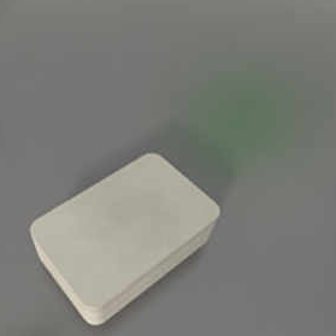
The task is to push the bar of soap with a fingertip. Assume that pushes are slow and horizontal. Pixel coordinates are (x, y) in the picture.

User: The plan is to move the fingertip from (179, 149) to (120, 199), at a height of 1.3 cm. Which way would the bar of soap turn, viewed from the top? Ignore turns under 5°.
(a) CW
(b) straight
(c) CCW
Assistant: c
